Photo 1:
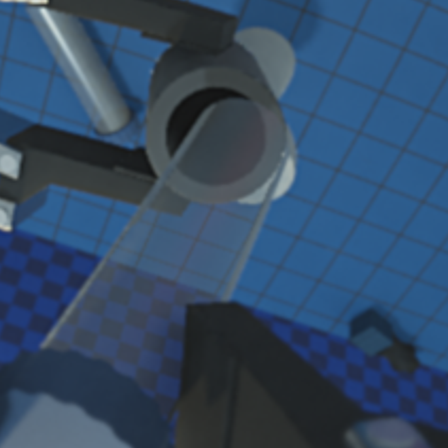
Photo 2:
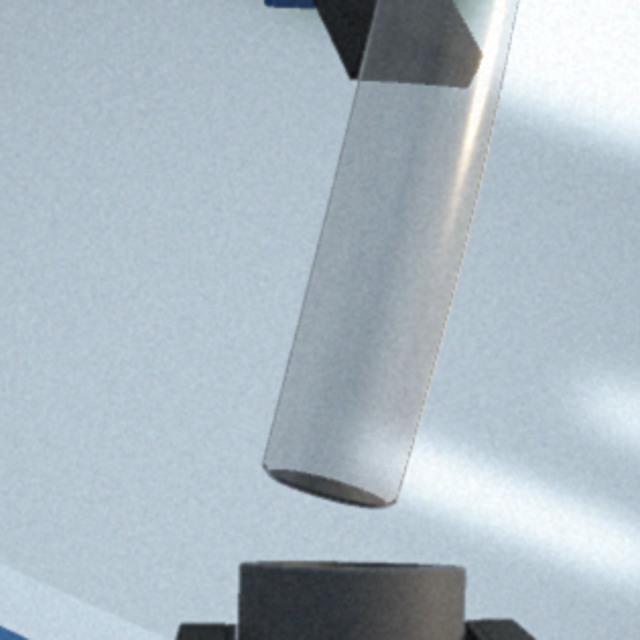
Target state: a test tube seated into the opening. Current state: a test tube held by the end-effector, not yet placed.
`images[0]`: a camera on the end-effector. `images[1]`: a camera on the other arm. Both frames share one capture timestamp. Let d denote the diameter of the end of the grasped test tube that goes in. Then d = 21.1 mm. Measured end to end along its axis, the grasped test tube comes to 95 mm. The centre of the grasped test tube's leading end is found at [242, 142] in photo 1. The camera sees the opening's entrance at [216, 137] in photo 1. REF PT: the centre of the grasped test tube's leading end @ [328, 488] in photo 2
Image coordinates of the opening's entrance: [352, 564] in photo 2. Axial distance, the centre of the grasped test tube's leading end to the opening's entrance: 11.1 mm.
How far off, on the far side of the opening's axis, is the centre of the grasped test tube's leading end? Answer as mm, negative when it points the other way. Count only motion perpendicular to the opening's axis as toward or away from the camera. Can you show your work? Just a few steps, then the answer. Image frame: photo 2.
Photo 2: tip at [328, 488], opening at [352, 564]
Photo 1: tip at [242, 142], opening at [216, 137]
Let g be the gap along the axis, d the offset away from photo 2's camera, and s the offset to the right in photo 2
s ≈ -3.8 mm
In photo 2 it looks 11.2 mm out along the axis: 1.0 g + 0.03 d = 11.2
In photo 1 it looks 5.3 mm across the axis (right is positive): 0.85 d - 0.53 s = 5.3
Solving: g = 11.1 mm, d = 3.9 mm
Final answer: 3.9

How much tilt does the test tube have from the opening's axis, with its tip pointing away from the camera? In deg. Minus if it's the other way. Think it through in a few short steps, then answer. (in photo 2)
If it were straight, the test tube would be seen about 94° from end-on
It's seen about 80° from end-on
Its back end leans 94 - 80 = 14° nearer to the camera, so its tip points further from the camera
Final answer: 14

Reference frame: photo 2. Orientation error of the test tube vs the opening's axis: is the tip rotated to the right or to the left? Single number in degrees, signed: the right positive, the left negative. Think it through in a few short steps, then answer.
Tip at [328, 488]
50 mm back along its center line: [411, 163]
If it were straight, that would be at [326, 178]
The difference has a component of 83.0 px to the right
At about 6.51 px/mm, that's 83.0 / 6.51 = 12.7 mm
Its back end leans asin(12.7 / 50) = 15° that way, so its tip points to the left
Final answer: -15

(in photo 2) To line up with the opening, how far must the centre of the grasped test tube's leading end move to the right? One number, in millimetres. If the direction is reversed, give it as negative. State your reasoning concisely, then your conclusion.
Tip at [328, 488], opening at [352, 564]
Gap along the axis ≈ 11.1 mm
Pushed straight in, it lands at [326, 563]
Its miss has a component of 25.8 px to the left
Scale that way ≈ 6.83 px/mm
Offset = 25.8 / 6.83 = 3.8 mm
Final answer: 3.8
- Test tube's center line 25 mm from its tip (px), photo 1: [211, 199]
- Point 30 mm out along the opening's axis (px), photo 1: [224, 182]
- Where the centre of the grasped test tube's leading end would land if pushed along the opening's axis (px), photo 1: [238, 128]
